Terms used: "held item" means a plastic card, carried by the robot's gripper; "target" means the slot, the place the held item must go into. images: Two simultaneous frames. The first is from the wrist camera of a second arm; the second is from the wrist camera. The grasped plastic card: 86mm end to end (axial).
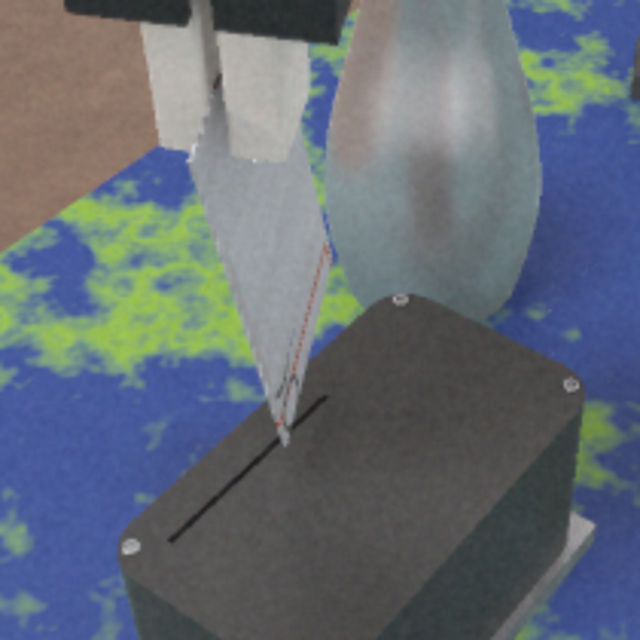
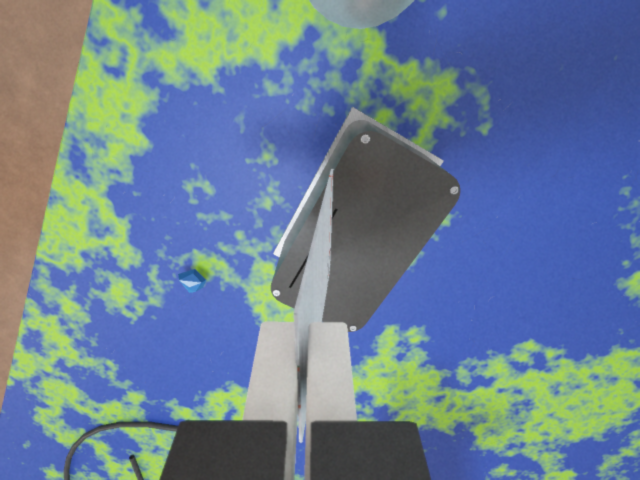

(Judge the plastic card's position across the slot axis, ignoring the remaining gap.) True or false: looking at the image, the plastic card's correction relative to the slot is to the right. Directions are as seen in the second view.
False

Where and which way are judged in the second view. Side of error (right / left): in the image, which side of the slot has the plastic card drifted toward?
Right
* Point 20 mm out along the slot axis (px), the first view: (243, 405)
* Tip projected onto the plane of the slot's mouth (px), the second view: (330, 211)
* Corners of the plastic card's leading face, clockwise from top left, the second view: (331, 171), (333, 171), (330, 267), (328, 266)
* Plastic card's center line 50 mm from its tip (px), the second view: (316, 295)
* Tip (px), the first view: (309, 348)
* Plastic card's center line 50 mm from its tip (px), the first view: (265, 195)

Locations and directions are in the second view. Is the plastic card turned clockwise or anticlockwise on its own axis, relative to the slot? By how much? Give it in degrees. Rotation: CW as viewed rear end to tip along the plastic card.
Anticlockwise, 27°

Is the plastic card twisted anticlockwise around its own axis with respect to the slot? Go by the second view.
Yes

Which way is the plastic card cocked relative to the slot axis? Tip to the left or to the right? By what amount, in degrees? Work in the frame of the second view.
Right, 5°

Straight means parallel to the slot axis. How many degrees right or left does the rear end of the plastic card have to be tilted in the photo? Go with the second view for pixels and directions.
5° right.
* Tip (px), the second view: (330, 223)
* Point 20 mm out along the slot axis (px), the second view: (309, 268)
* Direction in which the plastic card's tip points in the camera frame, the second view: [0.12, -0.54, 0.83]
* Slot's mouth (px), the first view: (251, 465)

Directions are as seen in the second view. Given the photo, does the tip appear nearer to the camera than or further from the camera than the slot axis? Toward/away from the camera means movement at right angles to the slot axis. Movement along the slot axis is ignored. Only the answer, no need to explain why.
Nearer

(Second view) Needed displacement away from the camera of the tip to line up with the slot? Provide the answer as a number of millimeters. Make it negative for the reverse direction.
23.2
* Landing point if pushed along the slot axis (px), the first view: (313, 398)

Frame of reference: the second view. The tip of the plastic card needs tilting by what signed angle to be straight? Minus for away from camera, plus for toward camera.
-9°

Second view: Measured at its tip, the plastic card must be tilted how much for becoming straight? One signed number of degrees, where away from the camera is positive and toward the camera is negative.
+9°
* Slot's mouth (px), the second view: (311, 250)
